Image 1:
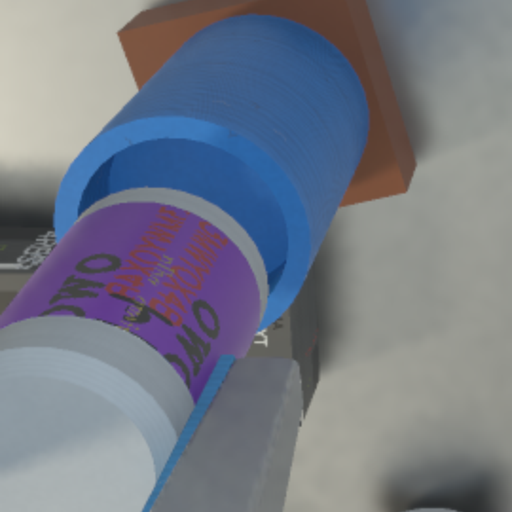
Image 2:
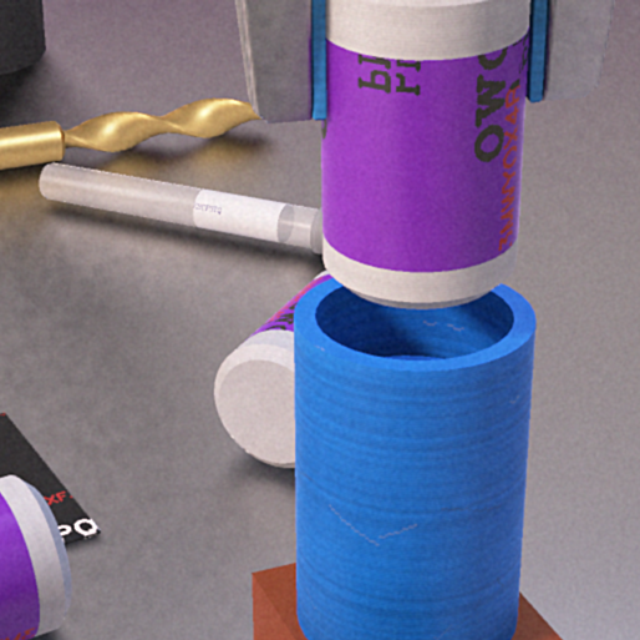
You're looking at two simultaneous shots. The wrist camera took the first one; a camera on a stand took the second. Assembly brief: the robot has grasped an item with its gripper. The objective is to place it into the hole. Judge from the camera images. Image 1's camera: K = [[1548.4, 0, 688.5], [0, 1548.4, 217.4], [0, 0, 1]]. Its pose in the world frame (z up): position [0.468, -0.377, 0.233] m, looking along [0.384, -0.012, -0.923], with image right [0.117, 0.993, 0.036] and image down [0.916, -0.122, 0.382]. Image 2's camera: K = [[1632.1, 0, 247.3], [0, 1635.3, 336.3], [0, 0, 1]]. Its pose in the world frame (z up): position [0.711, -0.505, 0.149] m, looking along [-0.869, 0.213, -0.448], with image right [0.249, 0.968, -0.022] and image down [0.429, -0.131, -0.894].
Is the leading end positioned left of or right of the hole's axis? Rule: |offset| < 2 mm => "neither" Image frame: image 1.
neither

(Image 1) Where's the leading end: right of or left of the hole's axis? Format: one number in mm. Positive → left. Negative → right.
-0.1

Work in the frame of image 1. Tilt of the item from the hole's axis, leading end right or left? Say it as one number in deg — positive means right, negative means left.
1

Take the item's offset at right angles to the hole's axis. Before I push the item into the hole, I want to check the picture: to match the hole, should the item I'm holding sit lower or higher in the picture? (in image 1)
higher

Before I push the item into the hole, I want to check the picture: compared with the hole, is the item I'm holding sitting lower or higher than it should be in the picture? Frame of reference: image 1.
lower

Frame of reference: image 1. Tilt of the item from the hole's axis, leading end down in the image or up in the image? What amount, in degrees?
up, 3°
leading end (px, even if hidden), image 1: (170, 272)
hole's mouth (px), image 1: (183, 235)
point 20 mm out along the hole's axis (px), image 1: (134, 307)
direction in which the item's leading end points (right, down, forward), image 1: [-0.02, -0.43, 0.90]
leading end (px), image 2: (419, 270)
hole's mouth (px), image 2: (414, 314)
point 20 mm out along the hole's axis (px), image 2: (417, 166)
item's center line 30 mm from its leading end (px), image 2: (423, 39)
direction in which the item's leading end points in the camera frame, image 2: [0.04, 0.87, 0.50]
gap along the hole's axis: 6.9 mm
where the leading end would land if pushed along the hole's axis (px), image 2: (417, 320)
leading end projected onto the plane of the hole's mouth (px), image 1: (185, 248)
